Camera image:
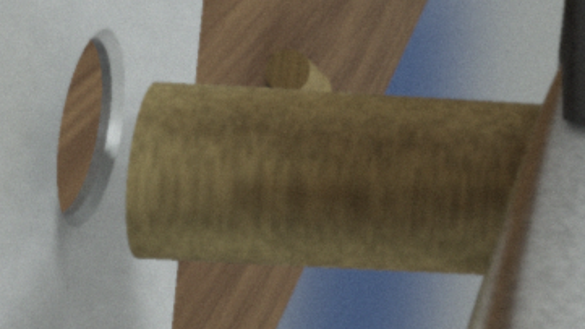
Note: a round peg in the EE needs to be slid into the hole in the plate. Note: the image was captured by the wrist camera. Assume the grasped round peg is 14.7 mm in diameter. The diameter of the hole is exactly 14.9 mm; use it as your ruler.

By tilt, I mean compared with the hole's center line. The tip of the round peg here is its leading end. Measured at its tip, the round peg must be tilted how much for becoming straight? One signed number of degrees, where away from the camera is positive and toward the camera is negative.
+3°
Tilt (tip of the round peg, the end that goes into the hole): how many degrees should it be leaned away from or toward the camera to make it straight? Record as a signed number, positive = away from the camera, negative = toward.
3°
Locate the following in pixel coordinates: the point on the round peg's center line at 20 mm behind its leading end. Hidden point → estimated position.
(388, 182)
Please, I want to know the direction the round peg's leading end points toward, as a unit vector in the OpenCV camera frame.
[-0.99, -0.07, -0.08]
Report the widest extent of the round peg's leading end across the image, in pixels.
178 px
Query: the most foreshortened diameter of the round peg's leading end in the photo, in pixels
38 px
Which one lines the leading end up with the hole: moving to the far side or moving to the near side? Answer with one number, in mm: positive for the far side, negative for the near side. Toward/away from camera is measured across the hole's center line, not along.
+0.5
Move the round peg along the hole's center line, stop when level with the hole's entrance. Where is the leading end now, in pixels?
(85, 162)
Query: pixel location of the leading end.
(147, 169)
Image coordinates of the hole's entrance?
(93, 127)
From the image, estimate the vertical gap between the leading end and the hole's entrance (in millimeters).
5.2 mm
